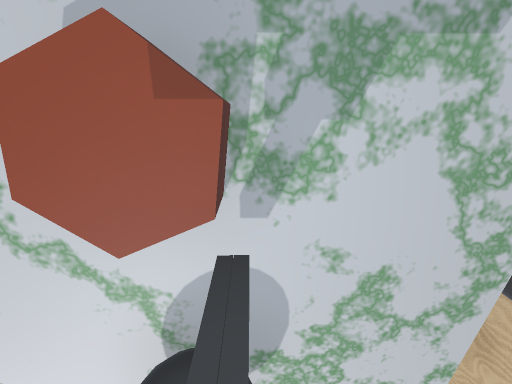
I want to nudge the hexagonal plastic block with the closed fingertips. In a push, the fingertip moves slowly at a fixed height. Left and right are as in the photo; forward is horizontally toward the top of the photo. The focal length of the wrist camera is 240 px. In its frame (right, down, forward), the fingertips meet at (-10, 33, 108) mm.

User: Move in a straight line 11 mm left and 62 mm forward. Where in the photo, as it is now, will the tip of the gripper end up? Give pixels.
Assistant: (199, 123)

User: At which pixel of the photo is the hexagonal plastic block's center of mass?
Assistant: (131, 147)

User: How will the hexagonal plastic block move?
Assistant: It slides, and turns counterclockwise by about 35° (seen from above).
